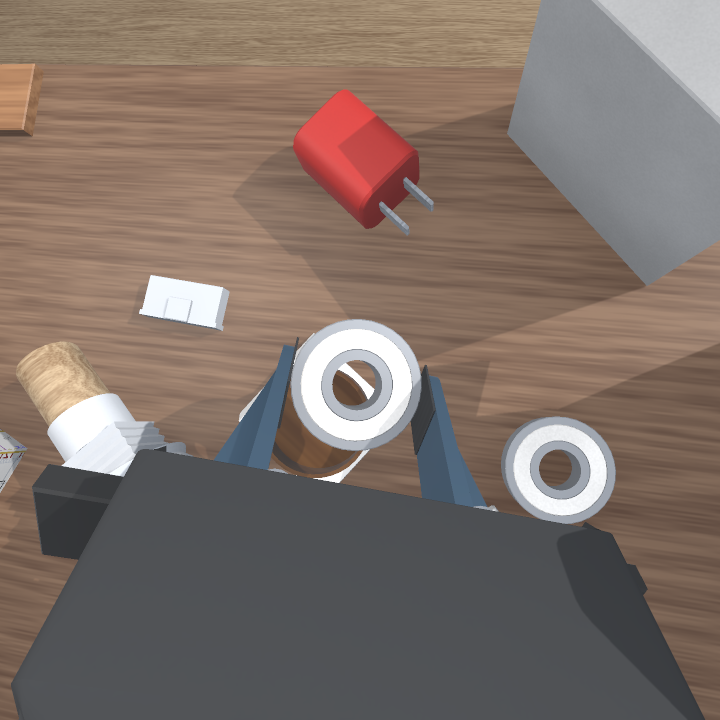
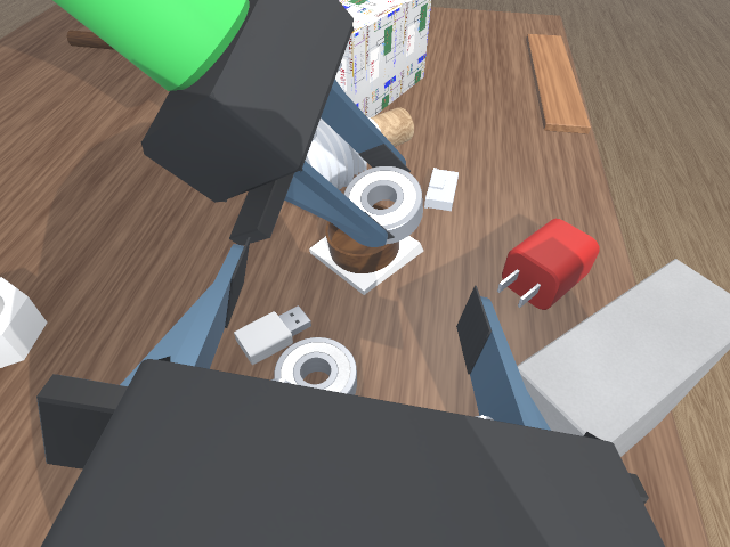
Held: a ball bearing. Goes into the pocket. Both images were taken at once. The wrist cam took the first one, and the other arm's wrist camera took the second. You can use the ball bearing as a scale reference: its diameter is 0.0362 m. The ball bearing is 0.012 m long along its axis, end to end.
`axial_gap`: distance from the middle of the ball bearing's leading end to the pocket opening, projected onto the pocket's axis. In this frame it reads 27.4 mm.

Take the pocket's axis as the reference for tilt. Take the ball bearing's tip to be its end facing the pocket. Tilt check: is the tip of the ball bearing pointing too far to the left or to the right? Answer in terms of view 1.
left

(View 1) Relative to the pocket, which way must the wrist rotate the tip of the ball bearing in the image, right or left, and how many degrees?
Right, 10 degrees

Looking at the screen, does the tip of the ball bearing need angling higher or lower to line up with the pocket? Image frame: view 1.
Lower

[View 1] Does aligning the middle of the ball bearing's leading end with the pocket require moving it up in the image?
no
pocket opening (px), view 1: (314, 421)
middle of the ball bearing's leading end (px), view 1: (352, 382)
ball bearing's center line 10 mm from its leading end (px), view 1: (356, 384)
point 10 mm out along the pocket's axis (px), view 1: (310, 424)
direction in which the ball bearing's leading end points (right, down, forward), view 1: [-0.13, -0.02, 0.99]
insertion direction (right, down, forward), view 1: [0.04, 0.03, 1.00]
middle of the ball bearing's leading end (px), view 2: (384, 211)
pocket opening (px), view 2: (361, 227)
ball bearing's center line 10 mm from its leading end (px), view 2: (382, 199)
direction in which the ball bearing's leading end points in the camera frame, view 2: [0.14, 0.46, 0.87]
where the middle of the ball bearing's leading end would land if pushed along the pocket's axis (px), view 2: (387, 248)
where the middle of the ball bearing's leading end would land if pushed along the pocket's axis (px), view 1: (357, 381)
